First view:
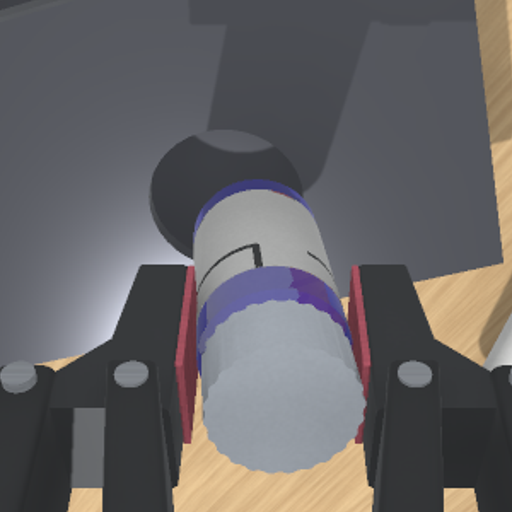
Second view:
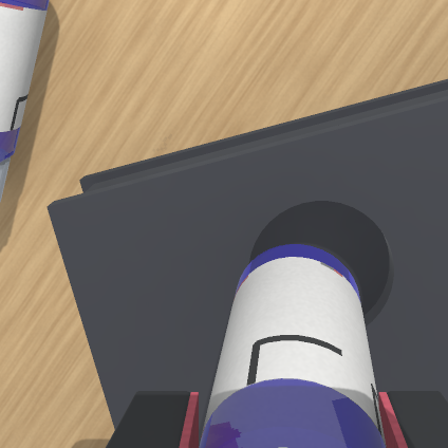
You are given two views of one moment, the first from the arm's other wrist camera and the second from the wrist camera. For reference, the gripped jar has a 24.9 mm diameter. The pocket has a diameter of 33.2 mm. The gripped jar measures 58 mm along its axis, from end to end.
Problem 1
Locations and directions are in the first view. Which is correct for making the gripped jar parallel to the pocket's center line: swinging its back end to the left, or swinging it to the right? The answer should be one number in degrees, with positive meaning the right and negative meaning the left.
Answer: -5.0
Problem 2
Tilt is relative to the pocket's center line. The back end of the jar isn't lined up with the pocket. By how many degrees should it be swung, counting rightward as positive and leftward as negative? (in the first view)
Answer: -5.0°
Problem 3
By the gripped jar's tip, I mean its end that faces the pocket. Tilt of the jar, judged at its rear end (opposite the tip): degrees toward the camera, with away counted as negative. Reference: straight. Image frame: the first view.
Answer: 4.9°
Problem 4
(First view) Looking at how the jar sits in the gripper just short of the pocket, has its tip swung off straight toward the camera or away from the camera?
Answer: Its tip has swung 4.9° away from the camera.
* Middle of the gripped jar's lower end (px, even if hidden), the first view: [255, 233]
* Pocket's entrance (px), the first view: [226, 202]
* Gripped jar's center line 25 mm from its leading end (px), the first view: [265, 295]
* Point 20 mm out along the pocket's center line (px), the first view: [221, 252]
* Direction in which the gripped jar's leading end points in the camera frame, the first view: [-0.09, -0.55, 0.83]
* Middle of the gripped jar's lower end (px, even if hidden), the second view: [297, 296]
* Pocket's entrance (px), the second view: [321, 272]
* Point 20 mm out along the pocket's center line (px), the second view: [334, 322]
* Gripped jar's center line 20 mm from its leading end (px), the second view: [295, 368]
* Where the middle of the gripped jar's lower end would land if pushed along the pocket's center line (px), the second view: [293, 269]
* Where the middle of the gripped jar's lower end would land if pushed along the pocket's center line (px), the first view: [256, 205]
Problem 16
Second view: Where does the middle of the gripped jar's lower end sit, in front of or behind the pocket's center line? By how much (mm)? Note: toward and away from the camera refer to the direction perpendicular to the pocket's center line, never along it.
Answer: 2 mm in front
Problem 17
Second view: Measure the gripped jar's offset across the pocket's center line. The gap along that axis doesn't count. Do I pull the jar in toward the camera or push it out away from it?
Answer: Push it out away from the camera, 2 mm.
